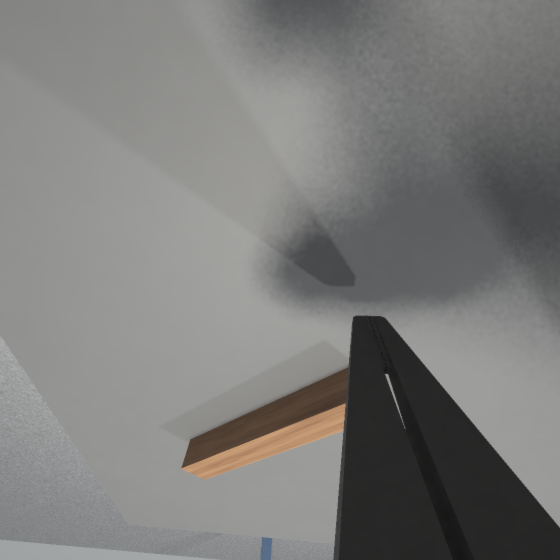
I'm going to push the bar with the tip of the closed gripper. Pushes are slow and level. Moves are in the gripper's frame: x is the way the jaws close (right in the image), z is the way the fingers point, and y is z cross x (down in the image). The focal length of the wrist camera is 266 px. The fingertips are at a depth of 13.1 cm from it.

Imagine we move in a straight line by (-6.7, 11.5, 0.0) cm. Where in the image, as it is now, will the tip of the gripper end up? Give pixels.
(249, 433)

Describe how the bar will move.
It slides along with almost no turn.
